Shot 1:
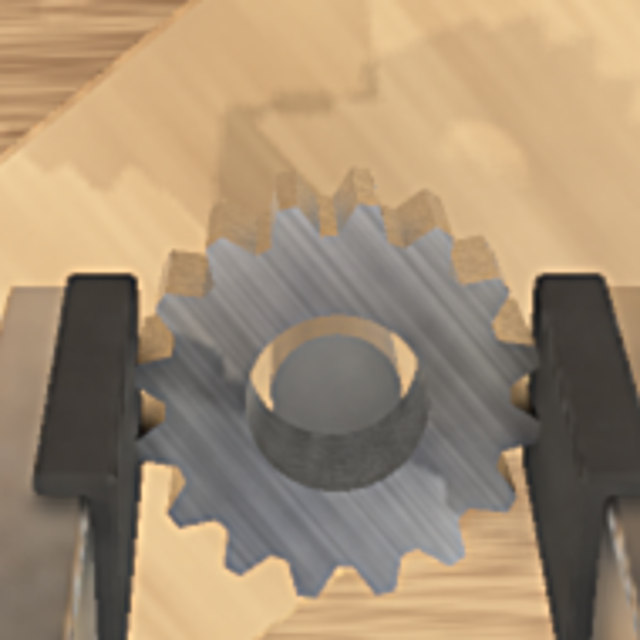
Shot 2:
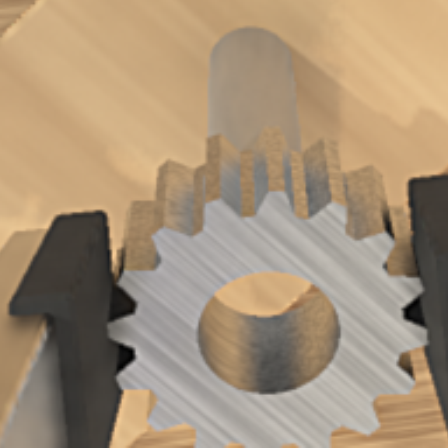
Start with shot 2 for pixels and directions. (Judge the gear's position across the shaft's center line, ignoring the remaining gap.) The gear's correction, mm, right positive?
-1 mm

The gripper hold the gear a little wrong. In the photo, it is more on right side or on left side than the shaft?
Right side

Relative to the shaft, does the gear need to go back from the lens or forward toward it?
Forward toward the lens, 4 mm.
